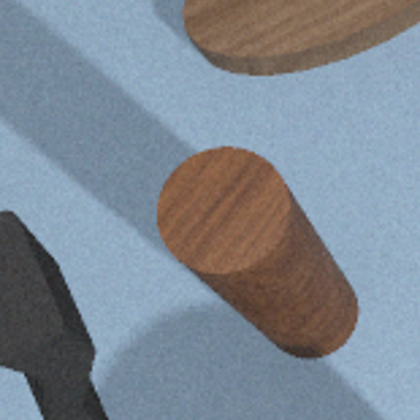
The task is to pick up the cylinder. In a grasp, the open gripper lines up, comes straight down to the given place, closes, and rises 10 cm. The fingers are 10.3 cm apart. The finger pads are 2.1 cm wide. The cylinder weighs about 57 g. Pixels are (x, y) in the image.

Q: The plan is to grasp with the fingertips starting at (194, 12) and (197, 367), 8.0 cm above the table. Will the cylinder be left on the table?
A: Yes
